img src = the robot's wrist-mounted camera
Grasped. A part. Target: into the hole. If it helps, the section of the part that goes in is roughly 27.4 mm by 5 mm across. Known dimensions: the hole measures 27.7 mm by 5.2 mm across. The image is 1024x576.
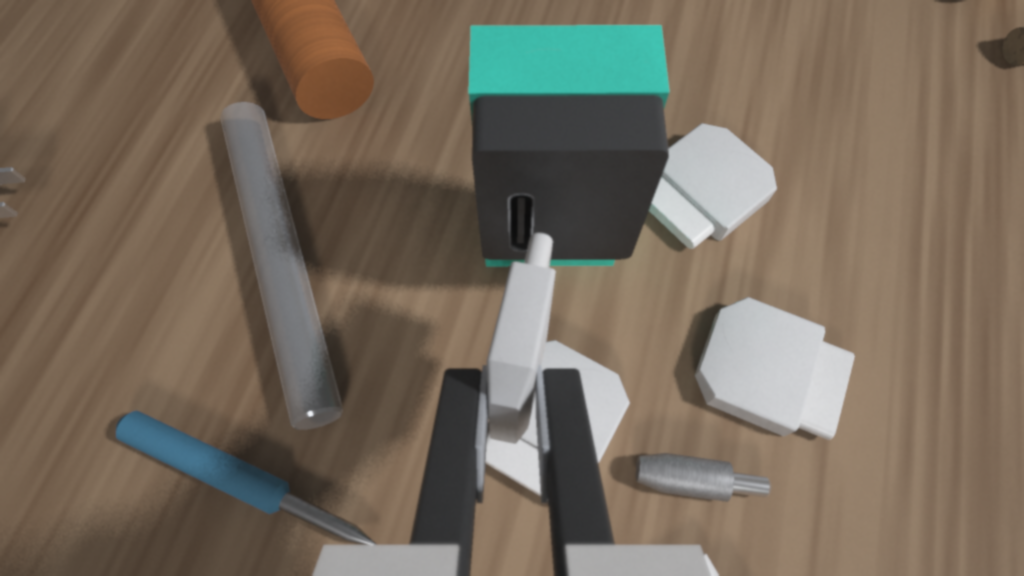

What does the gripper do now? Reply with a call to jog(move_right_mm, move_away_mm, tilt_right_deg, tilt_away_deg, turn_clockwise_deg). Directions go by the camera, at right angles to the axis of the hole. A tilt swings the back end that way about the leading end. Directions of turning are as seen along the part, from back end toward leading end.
jog(-4.1, -3.2, 12, 9, 0)

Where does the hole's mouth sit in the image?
[520, 224]

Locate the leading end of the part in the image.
[538, 267]

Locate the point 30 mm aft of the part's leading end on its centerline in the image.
[513, 382]

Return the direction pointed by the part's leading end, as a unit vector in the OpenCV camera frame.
[0.20, -0.83, 0.52]

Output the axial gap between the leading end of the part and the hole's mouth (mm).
9.8 mm

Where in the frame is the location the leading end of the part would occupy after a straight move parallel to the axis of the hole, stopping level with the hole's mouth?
[538, 231]
